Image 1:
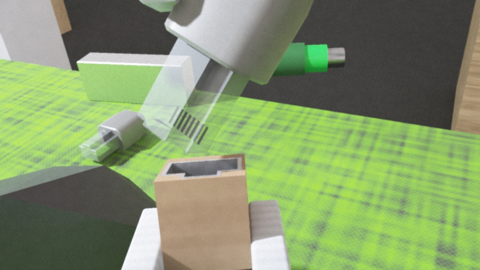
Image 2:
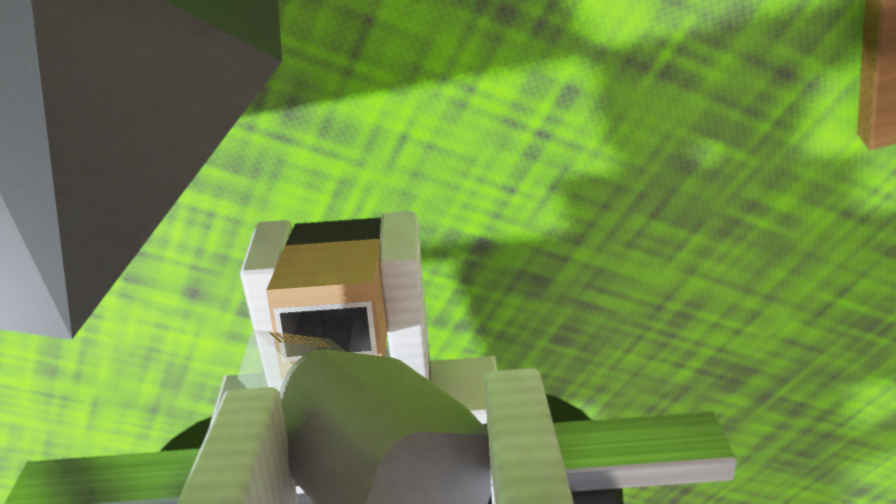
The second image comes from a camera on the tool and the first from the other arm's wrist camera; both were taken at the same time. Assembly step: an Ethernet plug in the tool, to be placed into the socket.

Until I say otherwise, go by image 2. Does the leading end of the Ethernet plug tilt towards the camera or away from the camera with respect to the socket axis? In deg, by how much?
13° away
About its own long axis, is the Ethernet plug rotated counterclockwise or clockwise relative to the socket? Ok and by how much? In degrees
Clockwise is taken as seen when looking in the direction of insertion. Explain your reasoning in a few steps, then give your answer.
Across its leading end, its midline runs from (274, 388) to (294, 325)
Matched to the socket, that would run from (289, 385) to (279, 327)
So it's rolled about 27° clockwise
So: 27° clockwise
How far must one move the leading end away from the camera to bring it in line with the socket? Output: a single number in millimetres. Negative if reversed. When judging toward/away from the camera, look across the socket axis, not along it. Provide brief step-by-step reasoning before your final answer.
Image 2: leading end at (284, 357), socket at (326, 331)
Image 1: leading end at (171, 135), socket at (203, 166)
Let g be the gap along the axis, d the offset away from image 2's camera, and s the offset to the right in image 2
s ≈ -4.4 mm
In image 2 it looks 4.4 mm out along the axis: 0.48 g + 0.87 d + 0.04 s = 4.4
In image 1 it looks 5.8 mm out along the axis: 0.96 g - 0.24 d - 0.12 s = 5.8
Solving: g = 6.0 mm, d = 2.0 mm
So: -2.0
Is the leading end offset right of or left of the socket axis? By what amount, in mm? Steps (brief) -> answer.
Leading end at (284, 357), socket at (326, 331)
Gap along the axis ≈ 5.9 mm
Pushed straight in, it lands at (291, 335)
Its miss has a component of 32.3 px left
Scale that way ≈ 7.34 px/mm
Offset = 32.3 / 7.34 = 4.4 mm
So: 4.4 mm left
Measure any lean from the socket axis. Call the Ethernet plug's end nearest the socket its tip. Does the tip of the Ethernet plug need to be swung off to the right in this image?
Yes.
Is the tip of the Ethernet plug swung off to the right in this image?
No.
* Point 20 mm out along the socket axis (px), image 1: (191, 48)
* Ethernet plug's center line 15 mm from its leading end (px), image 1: (215, 57)
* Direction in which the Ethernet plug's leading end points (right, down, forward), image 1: [-0.50, 0.85, 0.18]
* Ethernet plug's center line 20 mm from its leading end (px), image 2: (361, 426)
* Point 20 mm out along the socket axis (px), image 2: (306, 415)
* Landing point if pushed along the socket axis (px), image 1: (175, 168)
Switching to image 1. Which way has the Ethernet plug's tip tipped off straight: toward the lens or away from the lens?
Away from the lens, by 6°.
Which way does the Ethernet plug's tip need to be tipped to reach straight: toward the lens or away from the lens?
Toward the lens, by 6°.
